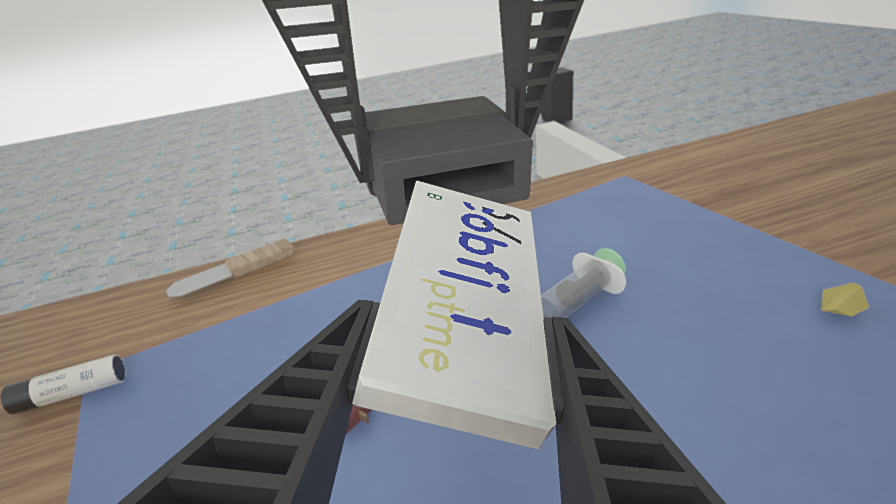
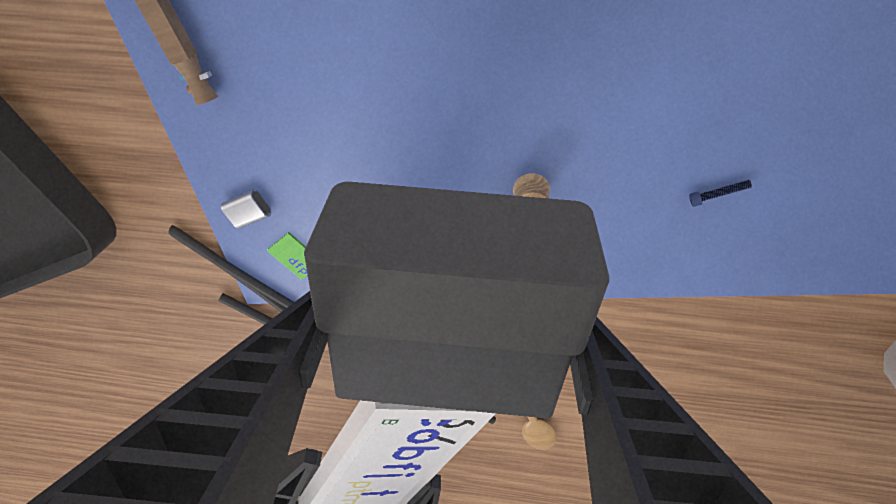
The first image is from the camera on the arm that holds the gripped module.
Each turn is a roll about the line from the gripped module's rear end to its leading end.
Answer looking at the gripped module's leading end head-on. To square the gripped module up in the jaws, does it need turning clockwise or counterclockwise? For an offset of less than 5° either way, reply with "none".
clockwise

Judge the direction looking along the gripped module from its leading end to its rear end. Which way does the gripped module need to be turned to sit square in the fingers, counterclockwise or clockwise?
clockwise

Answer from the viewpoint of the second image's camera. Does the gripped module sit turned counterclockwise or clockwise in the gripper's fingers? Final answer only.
counterclockwise
